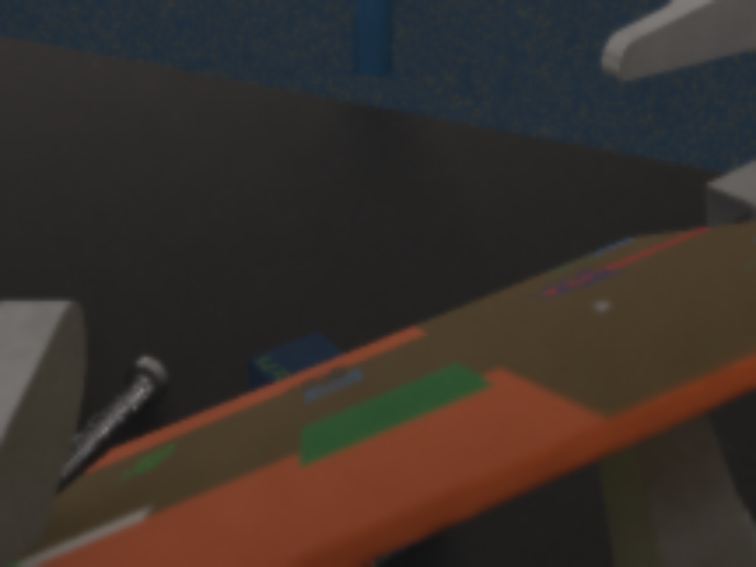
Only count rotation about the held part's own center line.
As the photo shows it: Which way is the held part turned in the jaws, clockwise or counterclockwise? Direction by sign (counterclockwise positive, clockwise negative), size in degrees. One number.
20
